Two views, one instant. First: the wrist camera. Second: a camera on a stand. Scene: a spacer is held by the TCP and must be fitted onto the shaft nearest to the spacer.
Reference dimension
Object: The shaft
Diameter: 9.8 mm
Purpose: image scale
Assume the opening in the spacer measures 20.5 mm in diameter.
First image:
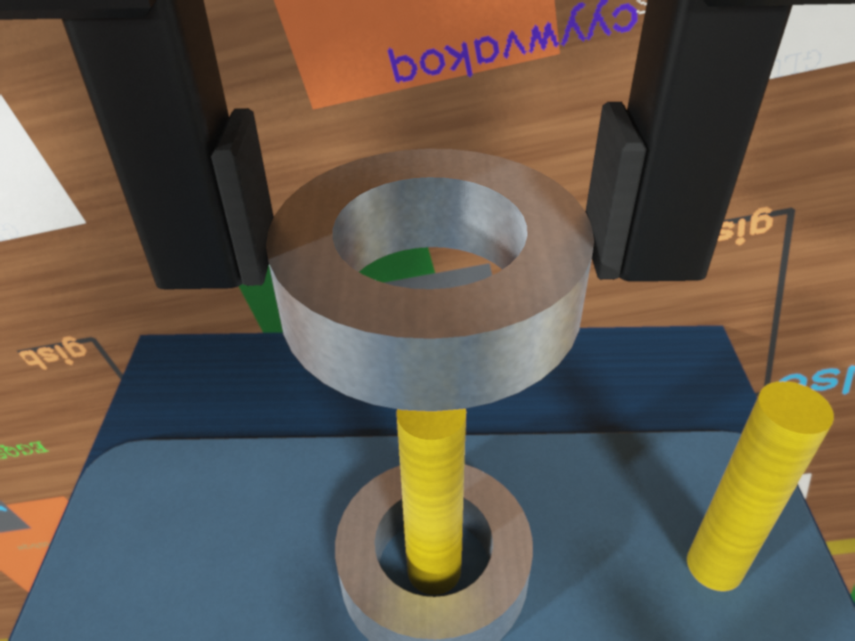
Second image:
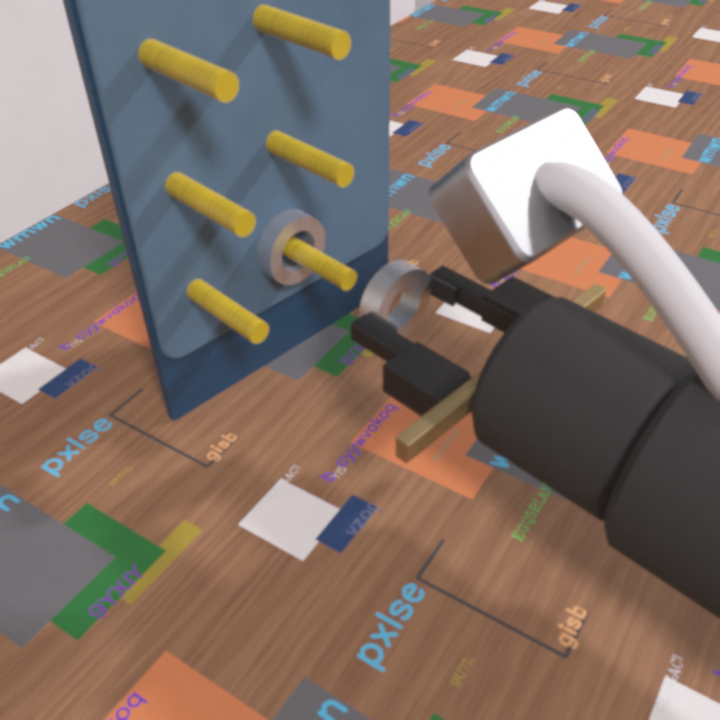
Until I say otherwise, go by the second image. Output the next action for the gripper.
It's lined up and straight, so push it straight on.
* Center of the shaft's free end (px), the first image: (431, 412)
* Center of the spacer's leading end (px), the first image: (430, 299)
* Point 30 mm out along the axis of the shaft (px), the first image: (428, 237)
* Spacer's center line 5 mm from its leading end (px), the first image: (430, 265)
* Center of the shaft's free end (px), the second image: (349, 280)
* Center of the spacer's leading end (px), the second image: (387, 296)
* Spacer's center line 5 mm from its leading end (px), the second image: (395, 301)
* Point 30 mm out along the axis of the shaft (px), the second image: (398, 308)
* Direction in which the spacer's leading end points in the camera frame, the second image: [-0.71, -0.46, 0.53]
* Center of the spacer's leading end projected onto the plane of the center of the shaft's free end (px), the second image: (348, 274)
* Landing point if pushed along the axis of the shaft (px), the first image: (432, 430)

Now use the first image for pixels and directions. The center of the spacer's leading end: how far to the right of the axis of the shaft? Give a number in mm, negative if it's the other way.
0.2

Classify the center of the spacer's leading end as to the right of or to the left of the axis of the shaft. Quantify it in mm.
0.2 mm right
